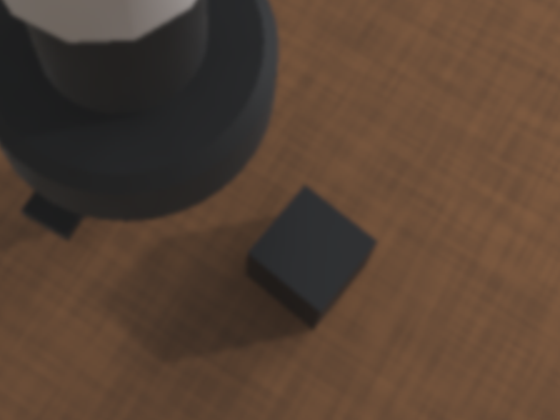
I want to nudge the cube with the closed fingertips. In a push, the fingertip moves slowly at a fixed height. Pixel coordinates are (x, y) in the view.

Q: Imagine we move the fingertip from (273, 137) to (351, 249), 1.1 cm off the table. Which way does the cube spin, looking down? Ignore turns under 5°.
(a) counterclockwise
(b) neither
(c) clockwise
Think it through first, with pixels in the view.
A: In the view, it goes mostly down.
The center of mass is at (309, 258).
The push's line passes right of the center of mass.
Pushing down, right of the center of mass, turns it clockwise.
Answer: c
